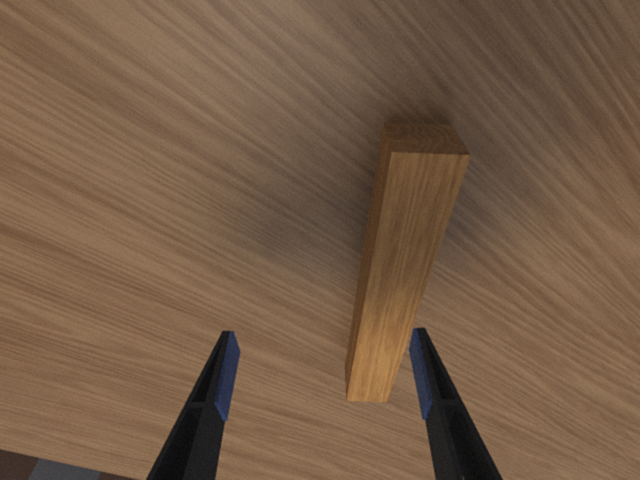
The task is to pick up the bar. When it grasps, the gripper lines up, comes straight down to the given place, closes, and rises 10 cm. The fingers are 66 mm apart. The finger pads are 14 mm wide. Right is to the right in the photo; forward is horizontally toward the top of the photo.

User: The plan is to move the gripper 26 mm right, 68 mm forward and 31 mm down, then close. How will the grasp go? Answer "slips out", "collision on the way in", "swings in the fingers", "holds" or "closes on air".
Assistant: holds

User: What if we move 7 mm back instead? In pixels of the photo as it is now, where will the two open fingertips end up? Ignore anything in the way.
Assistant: [240, 351] and [407, 348]
